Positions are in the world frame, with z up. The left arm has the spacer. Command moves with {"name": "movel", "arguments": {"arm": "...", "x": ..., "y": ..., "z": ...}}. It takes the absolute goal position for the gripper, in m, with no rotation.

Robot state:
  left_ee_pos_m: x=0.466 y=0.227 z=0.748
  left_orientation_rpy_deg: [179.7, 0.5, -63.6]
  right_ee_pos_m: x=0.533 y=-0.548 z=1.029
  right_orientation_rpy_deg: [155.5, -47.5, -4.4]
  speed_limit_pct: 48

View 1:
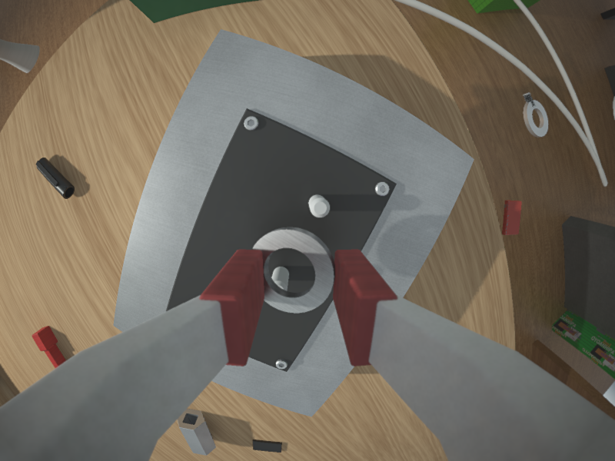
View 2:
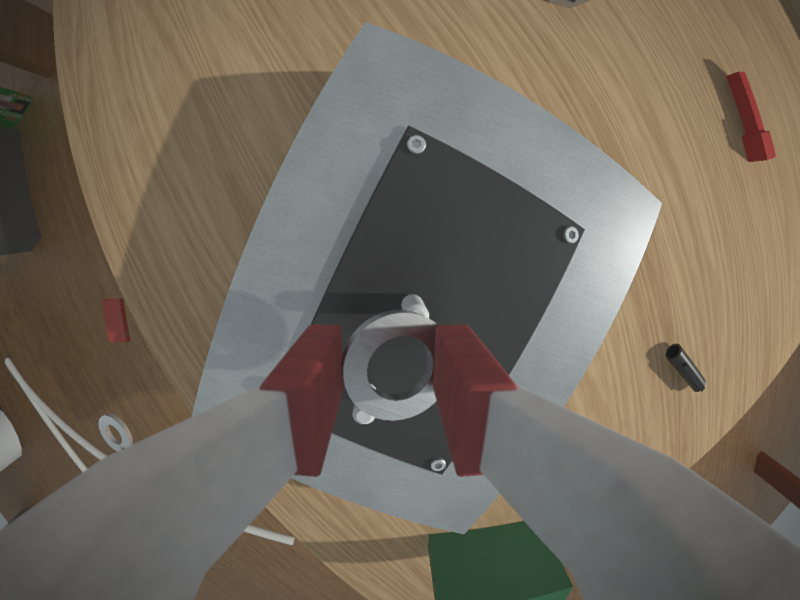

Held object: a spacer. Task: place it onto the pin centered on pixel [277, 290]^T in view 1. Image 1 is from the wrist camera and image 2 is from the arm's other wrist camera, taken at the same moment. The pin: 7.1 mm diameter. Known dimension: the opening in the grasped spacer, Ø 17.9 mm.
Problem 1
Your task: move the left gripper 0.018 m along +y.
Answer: {"name": "movel", "arguments": {"arm": "left", "x": 0.466, "y": 0.245, "z": 0.748}}
